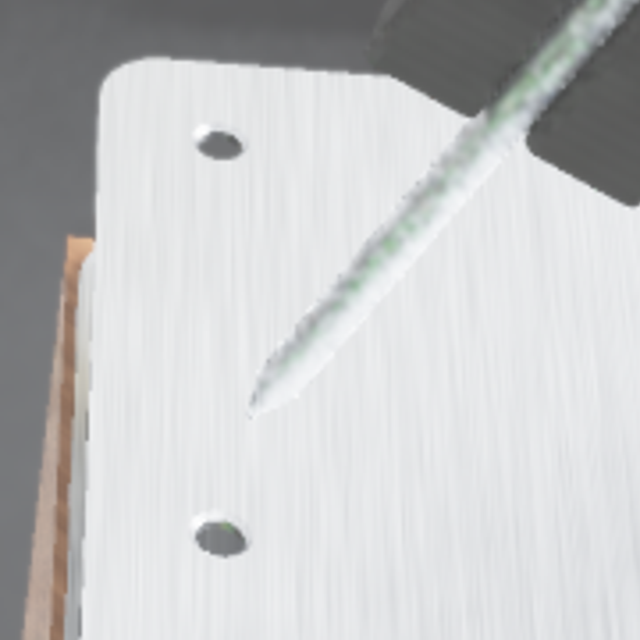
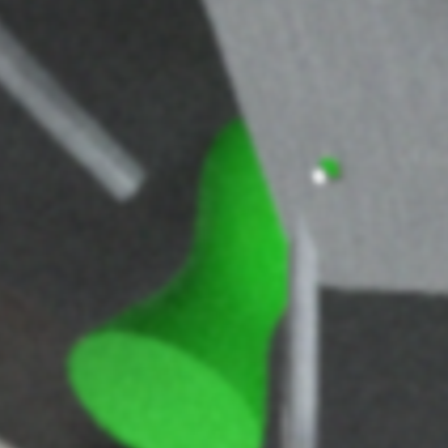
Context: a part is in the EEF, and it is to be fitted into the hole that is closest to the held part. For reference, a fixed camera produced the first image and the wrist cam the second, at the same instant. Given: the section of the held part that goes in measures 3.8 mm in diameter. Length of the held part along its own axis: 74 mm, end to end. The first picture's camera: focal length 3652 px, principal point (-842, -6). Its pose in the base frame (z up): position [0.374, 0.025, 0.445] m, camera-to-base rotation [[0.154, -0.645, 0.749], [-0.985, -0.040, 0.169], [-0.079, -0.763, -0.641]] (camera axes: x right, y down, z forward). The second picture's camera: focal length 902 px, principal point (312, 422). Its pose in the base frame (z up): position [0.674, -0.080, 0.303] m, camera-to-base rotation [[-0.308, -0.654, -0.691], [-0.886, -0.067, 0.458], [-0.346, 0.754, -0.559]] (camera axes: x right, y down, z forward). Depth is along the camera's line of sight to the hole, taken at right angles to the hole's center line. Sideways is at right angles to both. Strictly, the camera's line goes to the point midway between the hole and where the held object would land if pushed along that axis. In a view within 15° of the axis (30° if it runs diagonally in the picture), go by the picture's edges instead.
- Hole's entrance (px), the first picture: (220, 533)
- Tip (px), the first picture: (249, 416)
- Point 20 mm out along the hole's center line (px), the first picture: (245, 376)
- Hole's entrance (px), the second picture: (328, 171)
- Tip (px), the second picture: (301, 220)
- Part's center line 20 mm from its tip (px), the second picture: (300, 325)
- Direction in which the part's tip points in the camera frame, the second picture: [0.00, -0.83, 0.56]
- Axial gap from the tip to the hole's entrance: 13.8 mm
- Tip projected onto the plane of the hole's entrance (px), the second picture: (332, 164)
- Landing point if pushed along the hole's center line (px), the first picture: (231, 523)
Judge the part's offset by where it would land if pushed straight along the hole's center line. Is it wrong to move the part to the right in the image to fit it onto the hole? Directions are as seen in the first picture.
Yes
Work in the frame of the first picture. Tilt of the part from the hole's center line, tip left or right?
Left
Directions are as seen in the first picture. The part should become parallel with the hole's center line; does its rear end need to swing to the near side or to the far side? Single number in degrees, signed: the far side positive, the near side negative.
+6
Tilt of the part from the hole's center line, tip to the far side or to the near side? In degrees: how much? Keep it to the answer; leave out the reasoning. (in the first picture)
6° to the far side
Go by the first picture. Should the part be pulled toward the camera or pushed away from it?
pulled
